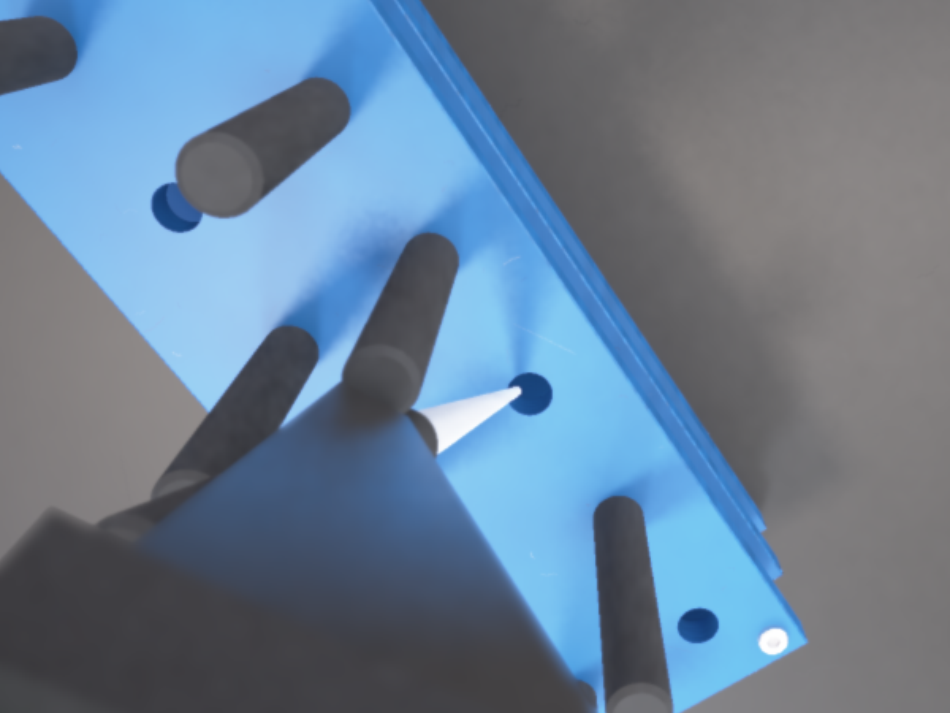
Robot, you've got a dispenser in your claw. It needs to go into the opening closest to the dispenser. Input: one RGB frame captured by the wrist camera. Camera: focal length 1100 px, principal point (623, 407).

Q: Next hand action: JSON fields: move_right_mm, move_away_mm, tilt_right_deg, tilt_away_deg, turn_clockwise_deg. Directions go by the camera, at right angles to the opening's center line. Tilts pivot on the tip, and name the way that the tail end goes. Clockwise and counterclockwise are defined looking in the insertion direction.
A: {"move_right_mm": 2.3, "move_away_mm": 1.3, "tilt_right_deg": 17, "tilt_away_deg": 12, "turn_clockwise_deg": 0}
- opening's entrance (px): (529, 394)
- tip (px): (516, 391)
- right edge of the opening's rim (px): (552, 395)
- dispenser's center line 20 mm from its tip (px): (478, 408)
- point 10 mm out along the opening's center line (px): (528, 415)
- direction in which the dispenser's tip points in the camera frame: [0.22, -0.16, 0.96]
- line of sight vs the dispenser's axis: 20°
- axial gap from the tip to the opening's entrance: 2.1 mm
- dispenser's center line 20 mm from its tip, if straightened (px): (512, 436)
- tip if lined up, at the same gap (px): (529, 398)
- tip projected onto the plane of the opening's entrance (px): (517, 386)
